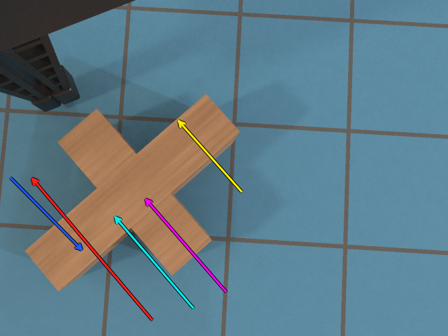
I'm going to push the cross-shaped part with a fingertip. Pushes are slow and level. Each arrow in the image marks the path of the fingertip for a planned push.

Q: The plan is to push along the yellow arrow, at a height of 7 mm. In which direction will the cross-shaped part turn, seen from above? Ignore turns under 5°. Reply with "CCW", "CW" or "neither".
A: CCW
